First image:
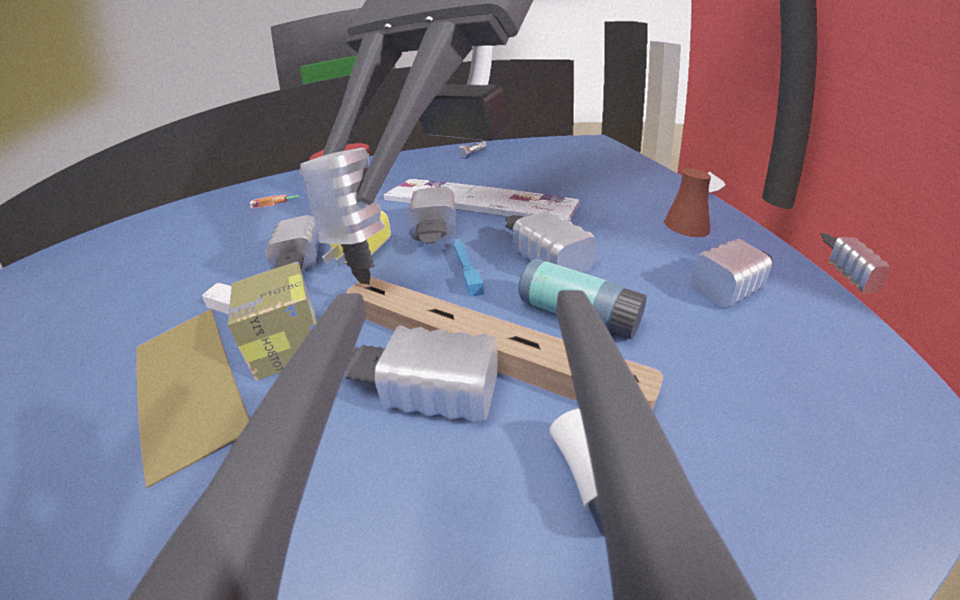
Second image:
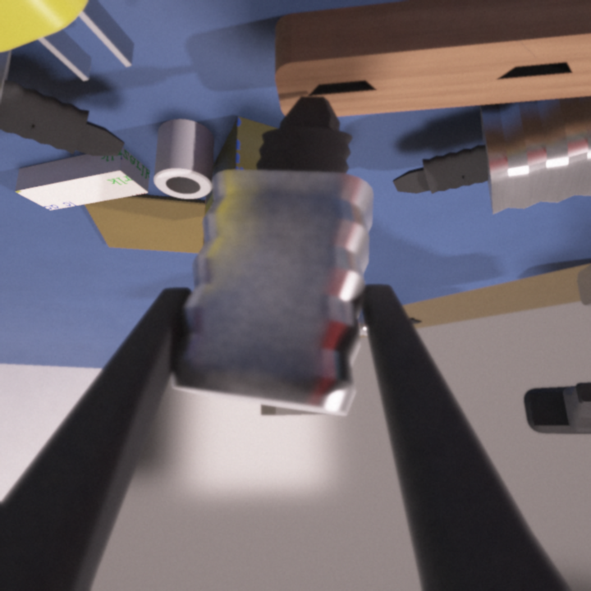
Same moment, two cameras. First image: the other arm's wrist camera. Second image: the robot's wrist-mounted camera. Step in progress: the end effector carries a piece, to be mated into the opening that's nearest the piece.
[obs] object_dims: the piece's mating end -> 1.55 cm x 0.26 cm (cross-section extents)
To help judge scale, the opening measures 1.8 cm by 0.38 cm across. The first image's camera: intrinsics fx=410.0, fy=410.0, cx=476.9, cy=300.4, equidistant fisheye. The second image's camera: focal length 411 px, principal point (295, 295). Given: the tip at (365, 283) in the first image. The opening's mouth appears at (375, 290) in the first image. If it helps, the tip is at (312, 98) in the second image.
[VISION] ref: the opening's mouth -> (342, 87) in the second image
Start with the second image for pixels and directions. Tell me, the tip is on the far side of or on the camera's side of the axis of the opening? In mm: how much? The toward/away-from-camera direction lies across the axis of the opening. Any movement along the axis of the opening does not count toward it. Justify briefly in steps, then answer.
The second image: tip at (312, 98), opening at (342, 87)
The first image: tip at (365, 283), opening at (375, 290)
Let g be the gap along the axis, d the offset away from the second image's camera, and s the offset to the right in the second image
s ≈ -7.6 mm
In the second image it looks 1.7 mm out along the axis: 0.75 g + 0.66 d + 0.03 s = 1.7
In the first image it looks 5.0 mm out along the axis: 0.85 g - 0.34 d - 0.41 s = 5.0
Solving: g = 2.3 mm, d = 0.3 mm
Final answer: 0.3 mm to the far side
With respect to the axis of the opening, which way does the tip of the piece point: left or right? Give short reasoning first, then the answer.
Tip at (312, 98)
50 mm back along its center line: (283, 281)
If it were straight, that would be at (316, 286)
The difference has a component of 32.7 px left
At about 4.49 px/mm, that's 32.7 / 4.49 = 7.3 mm
Its rear end leans asin(7.3 / 50) = 8° that way, so its tip points right
Final answer: right
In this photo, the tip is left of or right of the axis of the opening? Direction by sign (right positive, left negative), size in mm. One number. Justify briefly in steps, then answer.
Tip at (312, 98), opening at (342, 87)
Gap along the axis ≈ 2.3 mm
Pushed straight in, it lands at (312, 91)
Its miss has a component of 29.9 px left
Scale that way ≈ 3.93 px/mm
Offset = 29.9 / 3.93 = 7.6 mm
Final answer: -7.6
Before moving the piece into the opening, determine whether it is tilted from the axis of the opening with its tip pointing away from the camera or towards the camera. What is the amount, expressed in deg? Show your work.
If it were straight, the piece would be seen about 49° from end-on
It's seen about 47° from end-on
Its rear end leans 49 - 47 = 2° towards the camera, so its tip points away from the camera
Final answer: 2° away
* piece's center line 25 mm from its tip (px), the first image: (354, 244)
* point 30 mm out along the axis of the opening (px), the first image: (365, 244)
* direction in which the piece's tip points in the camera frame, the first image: [0.15, 0.87, 0.48]
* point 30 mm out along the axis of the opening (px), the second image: (346, 193)
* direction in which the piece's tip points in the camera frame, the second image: [0.14, -0.94, 0.30]
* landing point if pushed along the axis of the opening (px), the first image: (366, 287)
